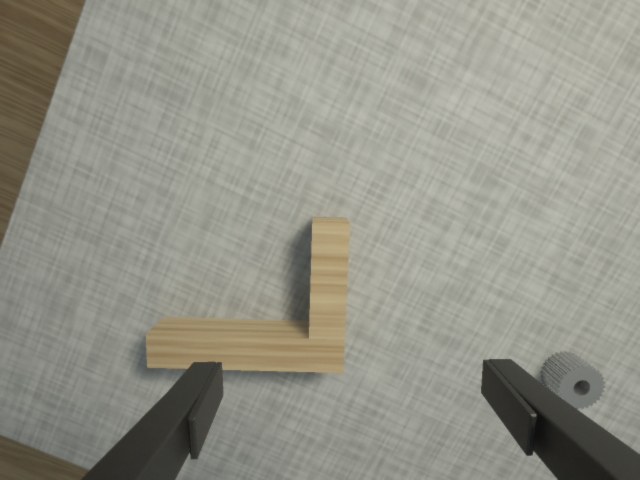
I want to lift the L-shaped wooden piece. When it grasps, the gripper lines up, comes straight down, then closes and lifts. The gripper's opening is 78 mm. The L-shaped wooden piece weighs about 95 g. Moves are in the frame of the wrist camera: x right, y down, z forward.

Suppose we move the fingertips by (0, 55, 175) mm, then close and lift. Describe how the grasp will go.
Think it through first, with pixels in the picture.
Open fingertips: (280, 374) and (387, 373)
Their height above the table: 11 mm
Way in: clear.
Between the pads: nothing. They close 6 mm to the side of it.
Answer: The fingers miss it, and close on air.

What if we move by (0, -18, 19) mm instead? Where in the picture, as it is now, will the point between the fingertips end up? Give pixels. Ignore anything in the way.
(348, 307)

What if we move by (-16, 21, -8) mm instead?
(298, 459)

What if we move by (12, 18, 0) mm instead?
(392, 435)

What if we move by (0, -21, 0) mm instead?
(352, 308)

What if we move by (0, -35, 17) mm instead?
(348, 258)

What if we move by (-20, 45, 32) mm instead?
(293, 467)

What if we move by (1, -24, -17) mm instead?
(359, 306)

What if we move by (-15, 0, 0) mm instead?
(302, 377)
